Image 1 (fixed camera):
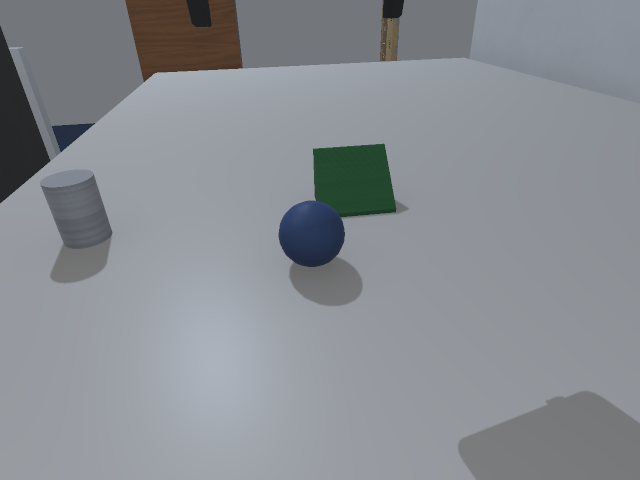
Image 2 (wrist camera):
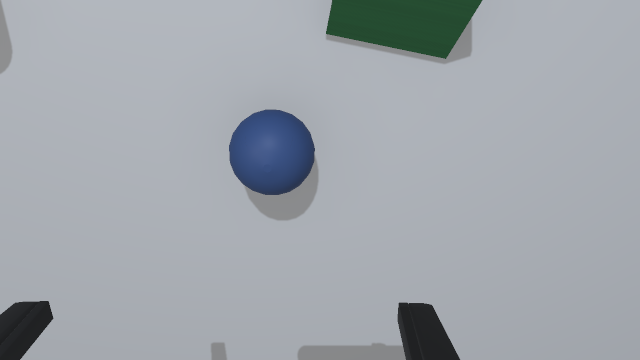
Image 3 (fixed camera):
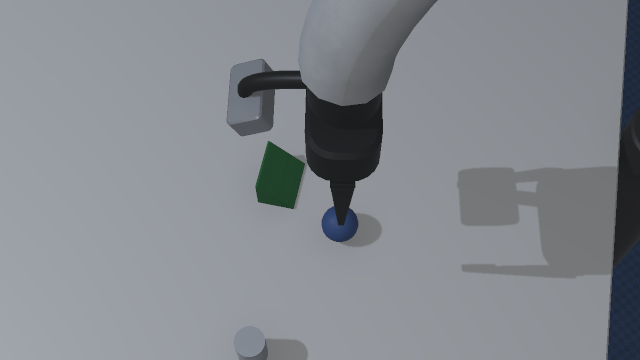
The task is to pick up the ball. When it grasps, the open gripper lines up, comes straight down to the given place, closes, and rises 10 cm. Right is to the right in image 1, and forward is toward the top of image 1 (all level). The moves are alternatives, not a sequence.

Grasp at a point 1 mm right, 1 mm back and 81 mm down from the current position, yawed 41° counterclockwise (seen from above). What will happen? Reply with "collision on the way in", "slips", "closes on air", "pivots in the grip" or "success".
closes on air

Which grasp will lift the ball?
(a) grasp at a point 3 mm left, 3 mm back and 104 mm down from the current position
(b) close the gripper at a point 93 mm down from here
(a)

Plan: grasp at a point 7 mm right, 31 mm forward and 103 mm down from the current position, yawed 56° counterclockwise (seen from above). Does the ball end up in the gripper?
No

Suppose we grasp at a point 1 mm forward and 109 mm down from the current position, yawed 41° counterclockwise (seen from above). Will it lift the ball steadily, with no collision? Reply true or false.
true
